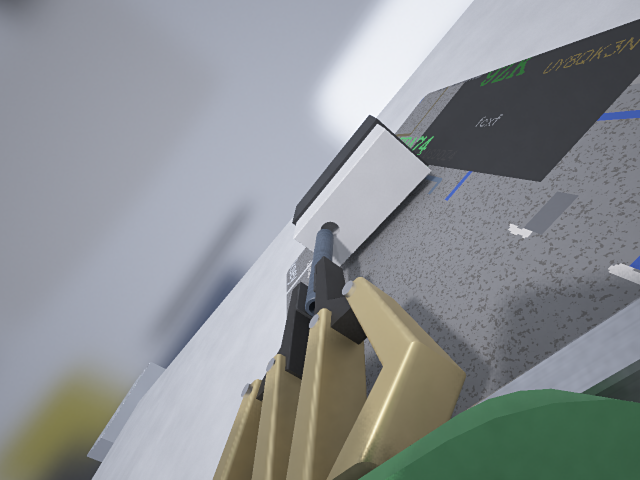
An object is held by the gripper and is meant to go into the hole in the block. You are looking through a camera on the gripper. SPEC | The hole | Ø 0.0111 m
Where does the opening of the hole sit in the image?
(330, 230)
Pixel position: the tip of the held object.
(324, 236)
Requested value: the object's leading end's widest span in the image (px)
17 px
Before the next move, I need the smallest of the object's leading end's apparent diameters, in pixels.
15 px
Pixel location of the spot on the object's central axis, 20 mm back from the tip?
(323, 253)
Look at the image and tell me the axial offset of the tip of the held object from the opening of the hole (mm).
0.4 mm
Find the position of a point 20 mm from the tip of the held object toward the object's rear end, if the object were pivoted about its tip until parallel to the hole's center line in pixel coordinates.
(325, 253)
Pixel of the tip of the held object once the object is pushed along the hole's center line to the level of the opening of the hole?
(324, 236)
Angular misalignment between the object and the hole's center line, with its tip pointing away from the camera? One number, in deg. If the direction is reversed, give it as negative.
-0.3
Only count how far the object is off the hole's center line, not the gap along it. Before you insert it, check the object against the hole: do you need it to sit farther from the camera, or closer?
Closer
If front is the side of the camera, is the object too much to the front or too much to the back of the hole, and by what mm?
Too much to the back, 3.5 mm.
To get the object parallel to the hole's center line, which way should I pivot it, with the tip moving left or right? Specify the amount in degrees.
Left, 2.6 degrees
